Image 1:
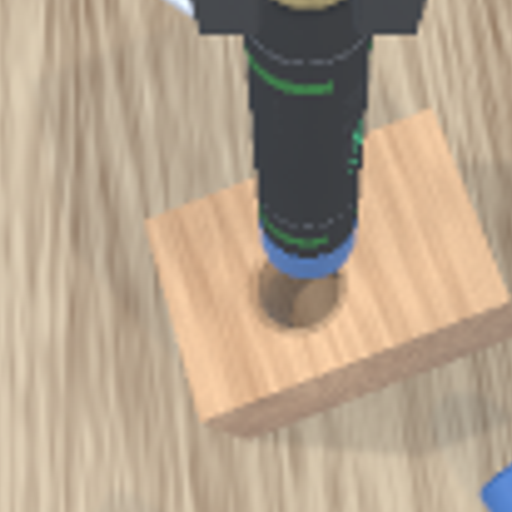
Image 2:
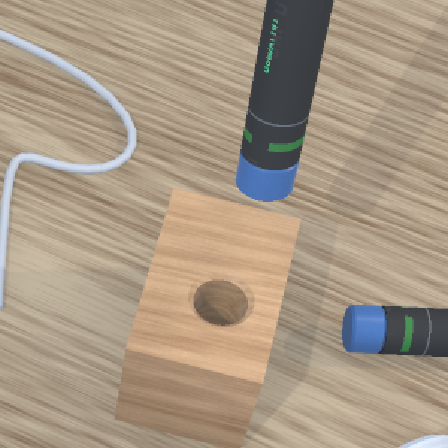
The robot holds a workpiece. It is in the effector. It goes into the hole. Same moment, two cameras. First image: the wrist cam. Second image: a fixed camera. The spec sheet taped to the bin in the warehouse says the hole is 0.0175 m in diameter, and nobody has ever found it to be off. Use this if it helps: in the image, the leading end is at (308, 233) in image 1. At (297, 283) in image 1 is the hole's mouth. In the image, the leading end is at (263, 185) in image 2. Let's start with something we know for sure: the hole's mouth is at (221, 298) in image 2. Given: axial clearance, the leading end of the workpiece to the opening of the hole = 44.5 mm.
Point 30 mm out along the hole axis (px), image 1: (266, 252)
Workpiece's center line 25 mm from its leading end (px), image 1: (308, 179)
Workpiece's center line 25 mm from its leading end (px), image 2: (278, 111)
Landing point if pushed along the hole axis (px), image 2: (238, 277)
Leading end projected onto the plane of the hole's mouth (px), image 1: (348, 282)
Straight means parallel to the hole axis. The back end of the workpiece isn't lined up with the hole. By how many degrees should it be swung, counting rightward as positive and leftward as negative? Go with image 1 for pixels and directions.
-10°
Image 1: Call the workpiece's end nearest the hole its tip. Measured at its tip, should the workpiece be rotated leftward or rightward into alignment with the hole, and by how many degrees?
Rightward, 10°
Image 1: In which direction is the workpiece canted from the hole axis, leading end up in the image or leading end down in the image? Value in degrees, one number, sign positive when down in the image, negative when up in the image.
7
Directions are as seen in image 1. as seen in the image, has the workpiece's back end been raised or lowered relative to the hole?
it's been raised.
